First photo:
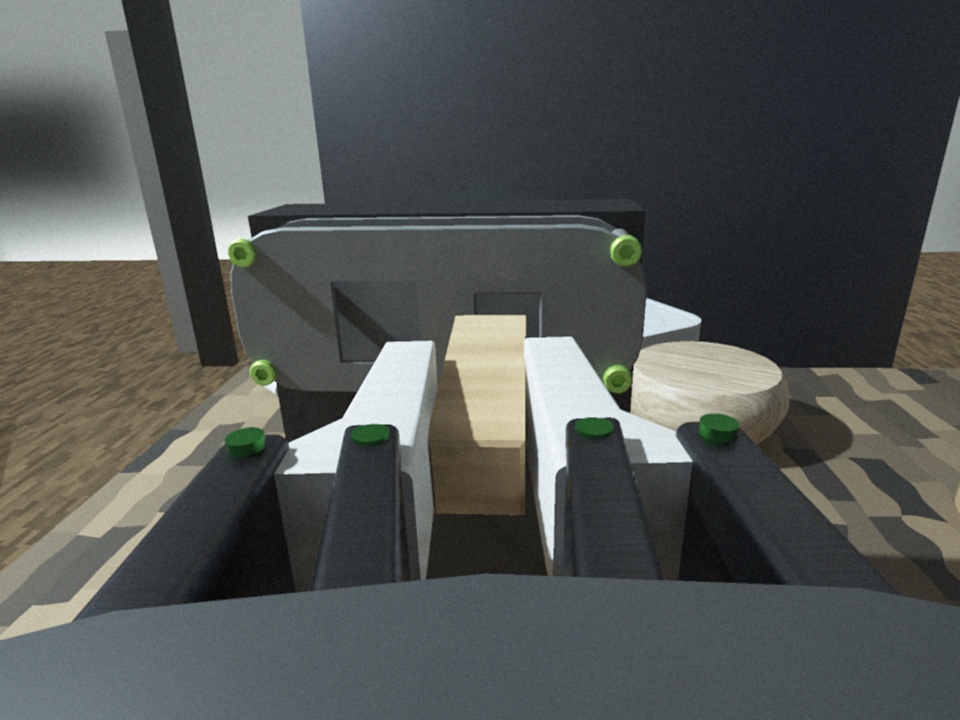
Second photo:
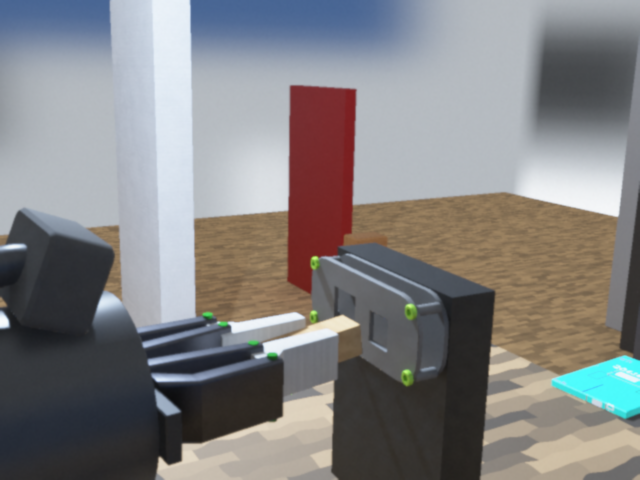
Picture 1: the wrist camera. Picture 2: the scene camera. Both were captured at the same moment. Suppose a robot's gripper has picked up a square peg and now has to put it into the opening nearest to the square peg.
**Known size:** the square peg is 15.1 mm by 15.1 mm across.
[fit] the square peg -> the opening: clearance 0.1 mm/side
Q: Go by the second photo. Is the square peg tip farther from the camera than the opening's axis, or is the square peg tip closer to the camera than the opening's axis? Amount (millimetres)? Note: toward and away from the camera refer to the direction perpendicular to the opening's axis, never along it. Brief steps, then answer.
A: The second photo: leading end at (353, 334), opening at (378, 330)
The first photo: leading end at (491, 344), opening at (507, 324)
Let g be the gap along the axis, d the offset away from the second photo's camera, and s the offset downward in the second photo
s ≈ -0.5 mm
In the second photo it looks 11.8 mm out along the axis: 0.85 g + 0.52 d = 11.8
In the first photo it looks -2.6 mm across the axis (right is positive): -0.81 d + 0.58 s = -2.6
Solving: g = 12.1 mm, d = 2.9 mm
=> 2.9 mm farther
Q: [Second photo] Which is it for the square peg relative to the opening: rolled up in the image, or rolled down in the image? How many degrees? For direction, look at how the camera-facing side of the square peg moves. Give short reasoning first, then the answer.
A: Across its leading end, its midline runs from (352, 321) to (354, 347)
Matched to the opening, that would run from (352, 321) to (354, 347)
So it's rolled about 0°
=> 0 degrees
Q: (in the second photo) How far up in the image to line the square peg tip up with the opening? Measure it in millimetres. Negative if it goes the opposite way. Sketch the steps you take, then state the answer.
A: Leading end at (353, 334), opening at (378, 330)
Gap along the axis ≈ 12.1 mm
Pushed straight in, it lands at (374, 330)
Its miss has a component of 1.0 px up in the image
Scale that way ≈ 2.08 px/mm
Offset = 1.0 / 2.08 = 0.5 mm
=> -0.5
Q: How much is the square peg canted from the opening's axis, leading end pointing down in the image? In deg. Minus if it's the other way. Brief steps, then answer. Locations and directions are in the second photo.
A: Leading end at (353, 334)
10 mm back along its center line: (335, 340)
If it were straight, that would be at (335, 337)
The difference has a component of 2.9 px down in the image
At about 2.14 px/mm, that's 2.9 / 2.14 = 1.4 mm
Its back end leans asin(1.4 / 10) = 8° that way, so its leading end points up in the image
=> -8
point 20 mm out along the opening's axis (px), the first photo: (501, 354)
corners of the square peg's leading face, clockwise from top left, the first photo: (459, 317), (521, 317), (522, 370), (463, 370)
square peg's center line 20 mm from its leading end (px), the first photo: (486, 392)
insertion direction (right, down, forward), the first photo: [0.11, -0.37, 0.92]
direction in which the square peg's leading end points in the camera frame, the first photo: [0.07, -0.49, 0.87]
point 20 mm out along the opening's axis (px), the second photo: (342, 337)
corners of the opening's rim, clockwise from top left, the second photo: (370, 311), (387, 320), (386, 351), (369, 340)
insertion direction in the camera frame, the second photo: [0.88, -0.09, 0.47]
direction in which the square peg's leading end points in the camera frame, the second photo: [0.86, -0.22, 0.46]
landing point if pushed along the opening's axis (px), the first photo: (496, 327)
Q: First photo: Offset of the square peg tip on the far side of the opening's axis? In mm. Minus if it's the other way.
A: 1.3
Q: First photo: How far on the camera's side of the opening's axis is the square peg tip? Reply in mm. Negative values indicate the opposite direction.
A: -1.3
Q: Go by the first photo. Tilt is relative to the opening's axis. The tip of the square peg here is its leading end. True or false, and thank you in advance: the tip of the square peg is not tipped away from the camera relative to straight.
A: True
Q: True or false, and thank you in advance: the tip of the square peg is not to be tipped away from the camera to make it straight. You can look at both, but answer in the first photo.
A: False
